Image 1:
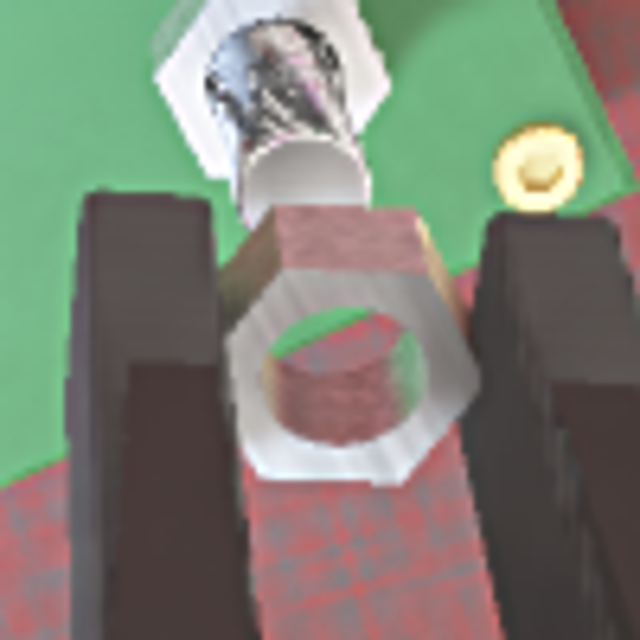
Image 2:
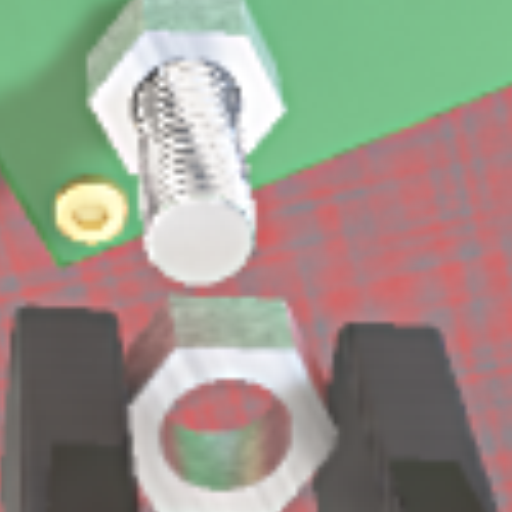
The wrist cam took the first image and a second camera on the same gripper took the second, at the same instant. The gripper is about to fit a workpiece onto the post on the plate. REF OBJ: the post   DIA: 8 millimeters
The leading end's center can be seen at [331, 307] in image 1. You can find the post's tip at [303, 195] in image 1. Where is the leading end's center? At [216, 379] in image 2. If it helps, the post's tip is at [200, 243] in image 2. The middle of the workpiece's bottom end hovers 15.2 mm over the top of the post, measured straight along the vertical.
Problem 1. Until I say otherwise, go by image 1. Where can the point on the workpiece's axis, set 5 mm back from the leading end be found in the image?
[340, 358]

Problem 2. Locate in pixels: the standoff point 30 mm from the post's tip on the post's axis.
[368, 440]

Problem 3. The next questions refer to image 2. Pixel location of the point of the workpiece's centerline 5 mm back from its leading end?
[223, 420]

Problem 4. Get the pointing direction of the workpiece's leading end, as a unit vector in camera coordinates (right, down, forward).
[-0.02, -0.54, 0.84]

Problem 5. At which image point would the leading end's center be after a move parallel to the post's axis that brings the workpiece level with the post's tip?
[202, 244]

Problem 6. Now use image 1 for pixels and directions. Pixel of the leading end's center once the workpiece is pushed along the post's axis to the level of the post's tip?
[301, 193]

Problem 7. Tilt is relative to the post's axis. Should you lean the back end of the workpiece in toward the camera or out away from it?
toward

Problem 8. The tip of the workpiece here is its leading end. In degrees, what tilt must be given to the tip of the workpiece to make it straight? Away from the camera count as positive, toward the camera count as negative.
+6°

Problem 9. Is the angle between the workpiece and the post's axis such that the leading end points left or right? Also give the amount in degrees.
Right, 3°
